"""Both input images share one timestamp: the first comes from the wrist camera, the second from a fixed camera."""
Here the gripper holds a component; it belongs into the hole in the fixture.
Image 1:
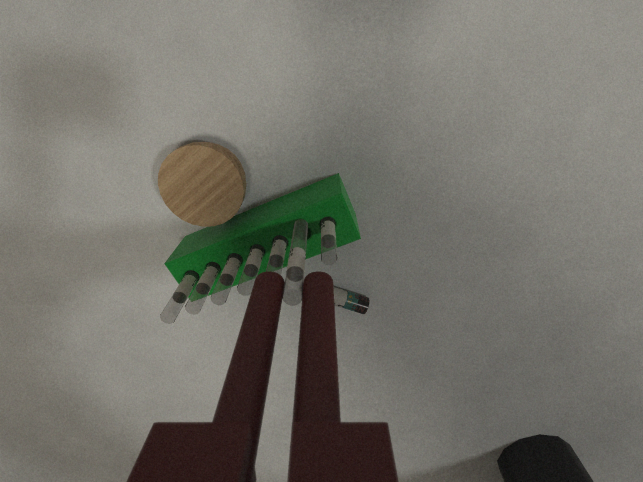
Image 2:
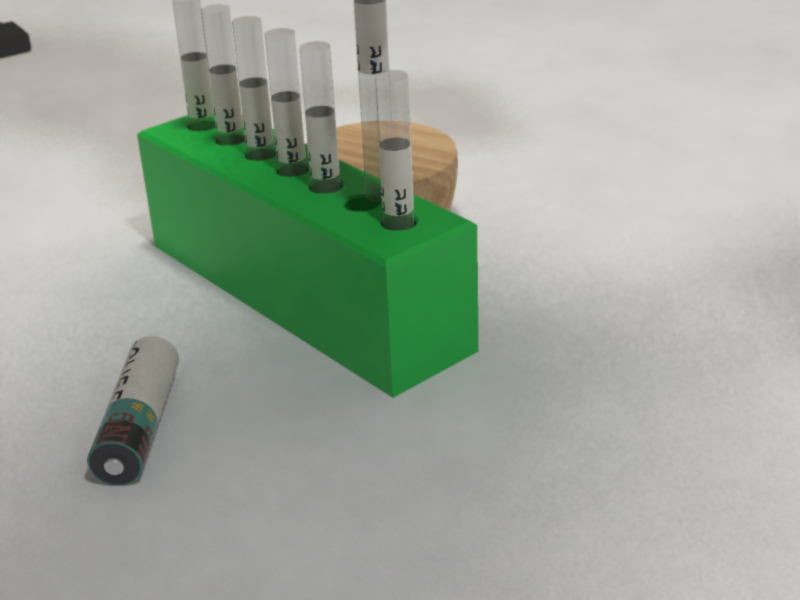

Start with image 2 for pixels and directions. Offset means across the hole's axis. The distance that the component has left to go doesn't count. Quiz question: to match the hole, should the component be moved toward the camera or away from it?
Toward it
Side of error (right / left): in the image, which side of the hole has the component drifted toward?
Right
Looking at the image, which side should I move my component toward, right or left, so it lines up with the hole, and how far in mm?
Left, 5.7 mm
